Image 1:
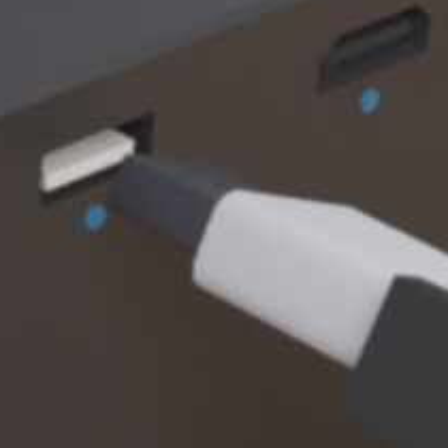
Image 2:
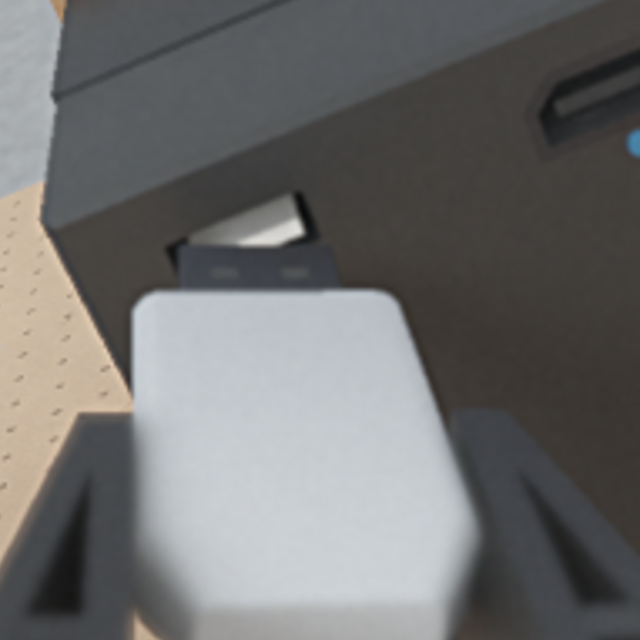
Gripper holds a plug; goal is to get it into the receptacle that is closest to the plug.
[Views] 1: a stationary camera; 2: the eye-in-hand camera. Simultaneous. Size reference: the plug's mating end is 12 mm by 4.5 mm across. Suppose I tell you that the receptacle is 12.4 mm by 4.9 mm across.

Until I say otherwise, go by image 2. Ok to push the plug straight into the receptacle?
No. Turn the plug 24 degrees anticlockwise, as seen from its tail end. Then push it straight in.
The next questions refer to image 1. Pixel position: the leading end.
(159, 185)
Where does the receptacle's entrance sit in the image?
(97, 159)
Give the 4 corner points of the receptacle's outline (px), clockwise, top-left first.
(43, 155), (154, 110), (149, 163), (39, 209)
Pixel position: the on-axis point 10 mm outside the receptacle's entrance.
(186, 209)
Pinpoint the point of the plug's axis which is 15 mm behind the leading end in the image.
(301, 258)
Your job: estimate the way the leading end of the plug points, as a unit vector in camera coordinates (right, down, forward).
[-0.69, -0.42, 0.58]
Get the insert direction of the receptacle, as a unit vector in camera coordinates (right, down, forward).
[-0.68, -0.45, 0.58]
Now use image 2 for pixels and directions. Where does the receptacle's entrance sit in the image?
(243, 242)
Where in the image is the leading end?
(253, 270)
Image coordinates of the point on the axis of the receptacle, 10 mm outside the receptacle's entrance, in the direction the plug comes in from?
(251, 297)
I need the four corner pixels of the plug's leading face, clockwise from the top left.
(177, 243), (330, 243), (328, 295), (176, 296)
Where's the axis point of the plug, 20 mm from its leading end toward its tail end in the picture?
(275, 391)
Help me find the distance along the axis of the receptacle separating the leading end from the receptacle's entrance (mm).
6.3
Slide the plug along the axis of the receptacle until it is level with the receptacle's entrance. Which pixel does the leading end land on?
(248, 237)
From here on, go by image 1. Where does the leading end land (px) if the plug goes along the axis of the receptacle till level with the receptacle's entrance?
(103, 153)
